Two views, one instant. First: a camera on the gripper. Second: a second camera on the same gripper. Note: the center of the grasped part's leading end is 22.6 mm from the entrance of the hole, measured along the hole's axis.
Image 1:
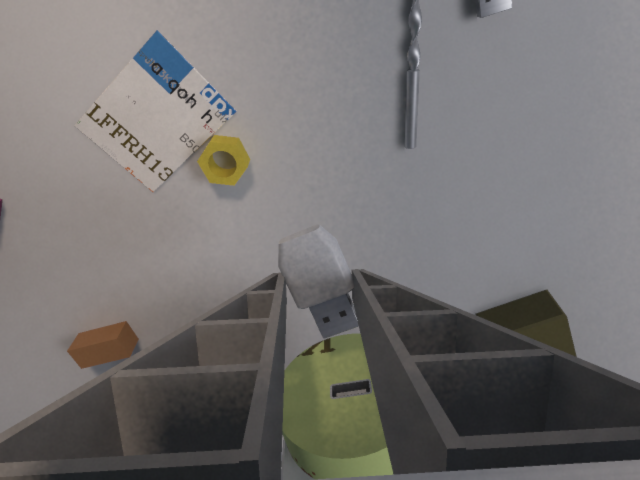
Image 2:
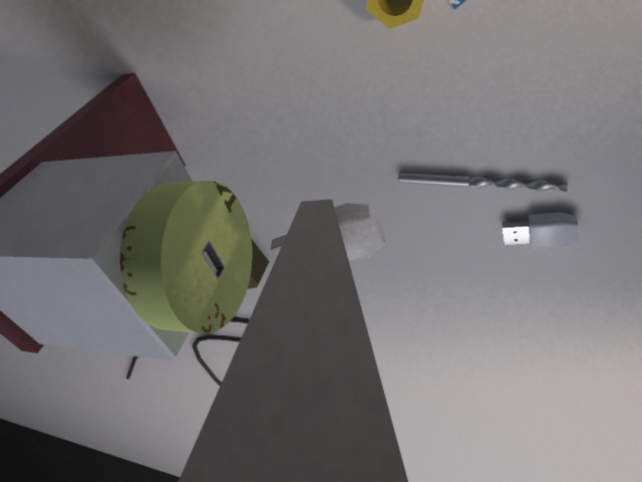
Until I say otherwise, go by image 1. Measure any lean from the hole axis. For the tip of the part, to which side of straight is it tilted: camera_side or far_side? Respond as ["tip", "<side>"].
["tip", "camera_side"]
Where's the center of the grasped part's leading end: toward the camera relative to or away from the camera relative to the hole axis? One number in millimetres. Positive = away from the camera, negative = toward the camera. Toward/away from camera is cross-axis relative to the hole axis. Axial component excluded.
3
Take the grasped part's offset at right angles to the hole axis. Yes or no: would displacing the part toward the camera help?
Yes
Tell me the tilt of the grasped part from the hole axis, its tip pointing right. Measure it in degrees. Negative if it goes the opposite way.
10.0
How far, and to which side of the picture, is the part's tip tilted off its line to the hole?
10.0° to the right
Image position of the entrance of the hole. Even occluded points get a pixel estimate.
(350, 389)
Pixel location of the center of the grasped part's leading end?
(341, 329)
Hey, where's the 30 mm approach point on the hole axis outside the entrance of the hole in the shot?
(333, 318)
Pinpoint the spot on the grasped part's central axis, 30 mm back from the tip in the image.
(302, 241)
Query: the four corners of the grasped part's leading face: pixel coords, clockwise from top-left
(323, 332), (359, 319), (360, 326), (323, 339)
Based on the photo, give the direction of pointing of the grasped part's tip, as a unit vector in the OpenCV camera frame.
[0.39, 0.89, 0.25]
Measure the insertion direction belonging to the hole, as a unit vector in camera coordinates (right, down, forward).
[0.20, 0.84, 0.50]
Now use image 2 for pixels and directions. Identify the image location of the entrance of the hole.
(213, 260)
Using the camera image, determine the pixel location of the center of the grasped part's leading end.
(280, 256)
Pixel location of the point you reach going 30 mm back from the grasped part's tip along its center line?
(369, 226)
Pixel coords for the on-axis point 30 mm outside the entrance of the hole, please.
(297, 262)
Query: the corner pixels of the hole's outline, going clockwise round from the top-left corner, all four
(208, 241), (224, 267), (218, 278), (202, 252)
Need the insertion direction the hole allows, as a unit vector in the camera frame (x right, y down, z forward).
[-0.93, -0.01, 0.37]
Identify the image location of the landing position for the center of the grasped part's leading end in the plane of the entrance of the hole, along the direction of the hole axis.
(219, 255)
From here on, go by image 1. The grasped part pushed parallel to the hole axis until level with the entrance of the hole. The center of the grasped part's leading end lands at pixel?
(353, 380)
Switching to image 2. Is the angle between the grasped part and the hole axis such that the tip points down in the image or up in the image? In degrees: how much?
down, 18.3°
